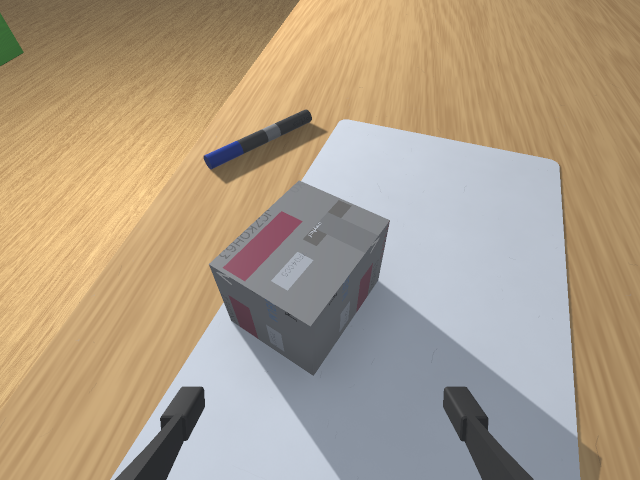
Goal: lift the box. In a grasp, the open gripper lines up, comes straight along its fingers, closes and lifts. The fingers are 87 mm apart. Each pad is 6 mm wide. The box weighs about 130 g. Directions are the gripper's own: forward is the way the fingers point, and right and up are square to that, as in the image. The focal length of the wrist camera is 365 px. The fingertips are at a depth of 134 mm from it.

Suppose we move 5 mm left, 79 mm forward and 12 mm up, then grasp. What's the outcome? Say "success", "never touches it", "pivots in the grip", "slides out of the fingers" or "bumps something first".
slides out of the fingers

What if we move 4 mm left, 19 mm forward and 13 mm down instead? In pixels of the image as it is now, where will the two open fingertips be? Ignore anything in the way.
(211, 399) and (417, 399)

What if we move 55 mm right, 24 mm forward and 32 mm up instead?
(350, 292) and (560, 292)

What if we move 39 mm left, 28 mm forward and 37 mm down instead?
(144, 436) and (333, 436)

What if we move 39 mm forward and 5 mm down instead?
(231, 358) and (415, 358)
